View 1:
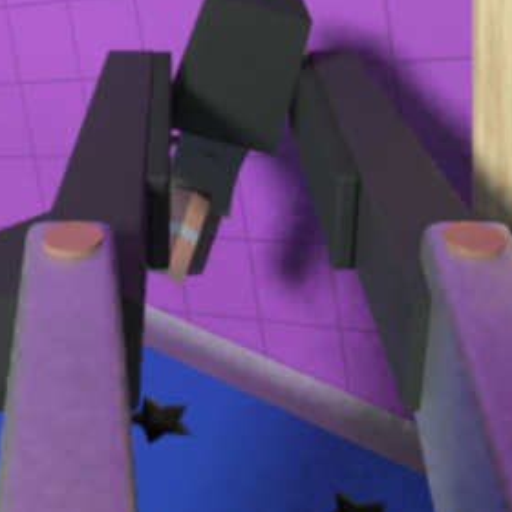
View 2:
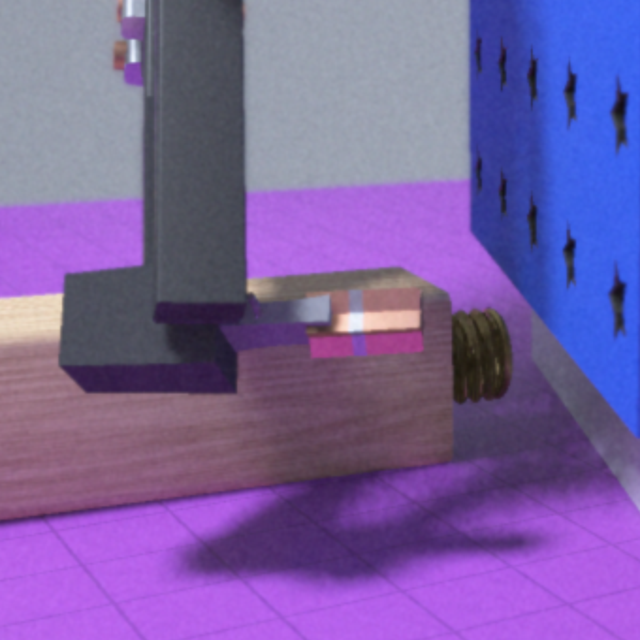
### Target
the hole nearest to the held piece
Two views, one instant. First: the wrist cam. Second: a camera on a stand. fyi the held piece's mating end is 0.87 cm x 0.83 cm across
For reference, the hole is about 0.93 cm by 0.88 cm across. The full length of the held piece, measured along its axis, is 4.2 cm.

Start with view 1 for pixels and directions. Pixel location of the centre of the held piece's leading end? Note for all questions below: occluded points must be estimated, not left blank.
(171, 267)

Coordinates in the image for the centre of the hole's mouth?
(158, 419)

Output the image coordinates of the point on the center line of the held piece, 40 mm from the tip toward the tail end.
(256, 9)

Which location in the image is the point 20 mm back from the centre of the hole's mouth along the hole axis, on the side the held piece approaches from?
(174, 297)

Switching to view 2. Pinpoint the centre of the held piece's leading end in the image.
(421, 316)

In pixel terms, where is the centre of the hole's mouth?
(569, 257)

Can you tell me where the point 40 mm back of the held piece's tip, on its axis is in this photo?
(92, 333)

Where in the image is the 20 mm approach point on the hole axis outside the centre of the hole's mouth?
(417, 262)

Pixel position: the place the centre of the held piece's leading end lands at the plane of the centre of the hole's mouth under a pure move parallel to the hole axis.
(575, 310)

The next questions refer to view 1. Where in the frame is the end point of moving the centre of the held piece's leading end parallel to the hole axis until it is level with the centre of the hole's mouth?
(156, 384)

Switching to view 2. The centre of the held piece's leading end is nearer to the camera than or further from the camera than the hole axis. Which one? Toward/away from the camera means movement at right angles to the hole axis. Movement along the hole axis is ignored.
Nearer

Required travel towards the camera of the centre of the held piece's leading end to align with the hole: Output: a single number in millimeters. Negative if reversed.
-3.0

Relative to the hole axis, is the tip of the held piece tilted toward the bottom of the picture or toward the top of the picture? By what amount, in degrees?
Up, 1°

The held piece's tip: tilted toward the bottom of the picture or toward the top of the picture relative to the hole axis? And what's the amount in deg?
Up, 1°

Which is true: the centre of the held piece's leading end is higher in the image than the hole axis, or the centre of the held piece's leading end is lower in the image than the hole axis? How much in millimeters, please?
Lower, 7.0 mm

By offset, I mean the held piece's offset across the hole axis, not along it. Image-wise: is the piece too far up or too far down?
Too far down

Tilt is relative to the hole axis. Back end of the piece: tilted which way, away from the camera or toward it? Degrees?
Away from the camera, 10°

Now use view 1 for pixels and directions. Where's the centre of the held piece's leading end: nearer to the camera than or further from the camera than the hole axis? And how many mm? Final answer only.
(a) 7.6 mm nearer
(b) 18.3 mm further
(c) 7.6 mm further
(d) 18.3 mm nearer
c

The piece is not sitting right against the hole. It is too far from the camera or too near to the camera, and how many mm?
Too far from the camera, by 7.6 mm.

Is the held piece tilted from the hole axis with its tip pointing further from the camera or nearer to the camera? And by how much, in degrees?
Further, 2°

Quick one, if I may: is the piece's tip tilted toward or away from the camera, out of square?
Away
